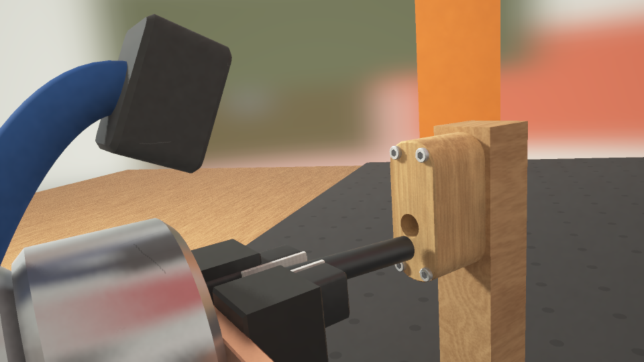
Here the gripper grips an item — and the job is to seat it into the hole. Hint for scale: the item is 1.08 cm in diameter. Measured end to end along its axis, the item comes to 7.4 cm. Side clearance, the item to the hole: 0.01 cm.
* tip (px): (405, 248)
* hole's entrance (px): (409, 225)
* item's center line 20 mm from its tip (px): (370, 258)
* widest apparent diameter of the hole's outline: 25 px
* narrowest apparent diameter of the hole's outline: 17 px
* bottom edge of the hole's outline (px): (413, 237)
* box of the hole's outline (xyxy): [400, 213, 418, 238]
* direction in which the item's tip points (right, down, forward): [0.83, -0.13, 0.55]
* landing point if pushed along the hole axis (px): (414, 245)
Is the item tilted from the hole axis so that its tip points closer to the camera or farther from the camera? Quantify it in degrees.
1° farther
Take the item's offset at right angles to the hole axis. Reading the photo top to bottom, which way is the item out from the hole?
Toward the bottom
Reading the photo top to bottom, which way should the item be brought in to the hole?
Toward the top
